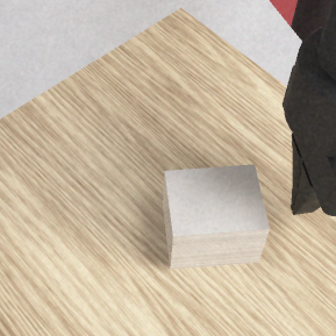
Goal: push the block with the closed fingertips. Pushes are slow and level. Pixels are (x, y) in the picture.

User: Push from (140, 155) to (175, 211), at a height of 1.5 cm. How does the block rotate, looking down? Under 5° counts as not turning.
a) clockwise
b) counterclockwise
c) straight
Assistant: b
